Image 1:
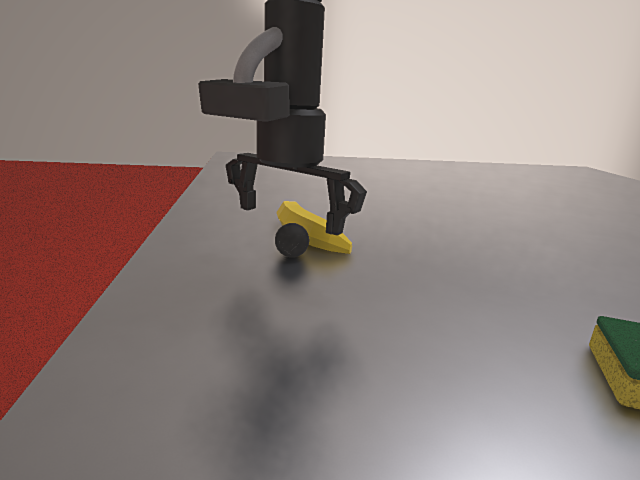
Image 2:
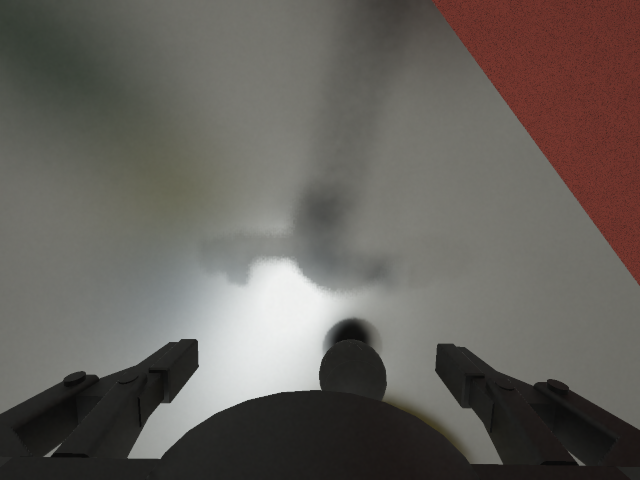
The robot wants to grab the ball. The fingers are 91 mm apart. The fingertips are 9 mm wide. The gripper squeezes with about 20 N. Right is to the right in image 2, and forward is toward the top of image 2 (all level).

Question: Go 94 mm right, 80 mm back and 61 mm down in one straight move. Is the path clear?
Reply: No
